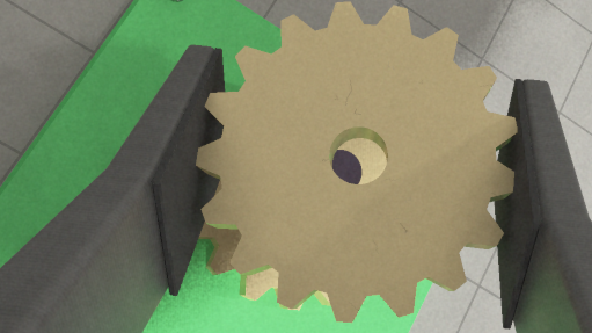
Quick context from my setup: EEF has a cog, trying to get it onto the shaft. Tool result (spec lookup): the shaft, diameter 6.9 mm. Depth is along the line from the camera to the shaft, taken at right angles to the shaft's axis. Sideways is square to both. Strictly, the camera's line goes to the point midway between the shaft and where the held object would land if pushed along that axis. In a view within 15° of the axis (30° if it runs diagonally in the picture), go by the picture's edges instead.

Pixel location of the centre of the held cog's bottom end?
(359, 164)
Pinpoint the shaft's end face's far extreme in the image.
(359, 162)
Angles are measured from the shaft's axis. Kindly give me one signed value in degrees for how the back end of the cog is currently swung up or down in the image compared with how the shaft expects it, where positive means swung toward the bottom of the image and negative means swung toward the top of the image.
-10°
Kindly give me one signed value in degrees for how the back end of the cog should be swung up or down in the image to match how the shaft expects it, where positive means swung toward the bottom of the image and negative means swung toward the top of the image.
+10°
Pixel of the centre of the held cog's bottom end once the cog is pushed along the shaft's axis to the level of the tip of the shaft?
(343, 172)
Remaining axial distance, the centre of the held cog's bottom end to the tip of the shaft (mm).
8.7 mm
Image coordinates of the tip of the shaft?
(341, 171)
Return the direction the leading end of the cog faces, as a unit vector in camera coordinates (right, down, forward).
[-0.03, 0.19, 0.98]
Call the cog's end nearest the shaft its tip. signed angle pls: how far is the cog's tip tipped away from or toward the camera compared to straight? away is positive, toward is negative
+16°
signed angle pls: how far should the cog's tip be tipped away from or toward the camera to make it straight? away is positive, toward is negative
-16°
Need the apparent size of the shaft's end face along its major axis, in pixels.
44
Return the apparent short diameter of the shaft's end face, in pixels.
42
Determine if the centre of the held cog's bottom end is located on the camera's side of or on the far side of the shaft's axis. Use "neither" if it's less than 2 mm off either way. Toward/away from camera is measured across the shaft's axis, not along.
neither
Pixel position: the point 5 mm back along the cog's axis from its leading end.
(358, 158)
